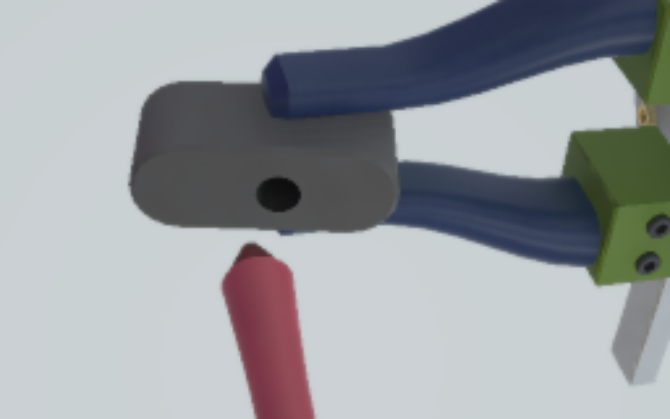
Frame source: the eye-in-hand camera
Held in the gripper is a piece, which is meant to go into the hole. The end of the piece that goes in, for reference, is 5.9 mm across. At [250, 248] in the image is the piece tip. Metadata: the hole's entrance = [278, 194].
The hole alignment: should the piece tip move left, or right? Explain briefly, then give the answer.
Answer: Leading end at [250, 248], hole at [278, 194]
Gap along the axis ≈ 11.7 mm
Pushed straight in, it lands at [253, 192]
Its miss has a component of 25.1 px left
Scale that way ≈ 7.27 px/mm
Offset = 25.1 / 7.27 = 3.5 mm
So: Right

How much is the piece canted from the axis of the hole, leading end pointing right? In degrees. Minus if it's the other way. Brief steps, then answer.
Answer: Leading end at [250, 248]
20 mm back along its center line: [273, 359]
If it were straight, that would be at [245, 359]
The difference has a component of 28.3 px right
At about 8.38 px/mm, that's 28.3 / 8.38 = 3.4 mm
Its rear end leans asin(3.4 / 20) = 10° that way, so its leading end points left
So: -10

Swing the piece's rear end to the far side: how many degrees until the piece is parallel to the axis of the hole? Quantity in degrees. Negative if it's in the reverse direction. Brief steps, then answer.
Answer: Leading end at [250, 248]
20 mm back along its center line: [273, 359]
If it were straight, that would be at [245, 359]
The difference has a component of 0.9 px to the far side
At about 5.78 px/mm, that's 0.9 / 5.78 = 0.2 mm
Its rear end leans asin(0.2 / 20) = 1° that way, so its leading end points to the near side
So: -1
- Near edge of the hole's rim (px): [279, 177]
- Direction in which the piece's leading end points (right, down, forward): [-0.17, -0.73, 0.67]
